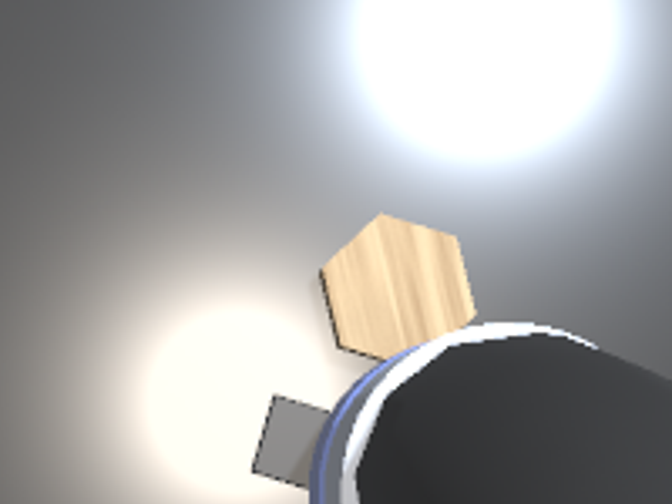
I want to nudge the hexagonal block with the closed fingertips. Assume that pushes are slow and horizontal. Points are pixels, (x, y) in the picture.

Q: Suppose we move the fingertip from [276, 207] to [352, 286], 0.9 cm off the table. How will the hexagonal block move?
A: It slides, and turns counterclockwise by about 25° (seen from above).
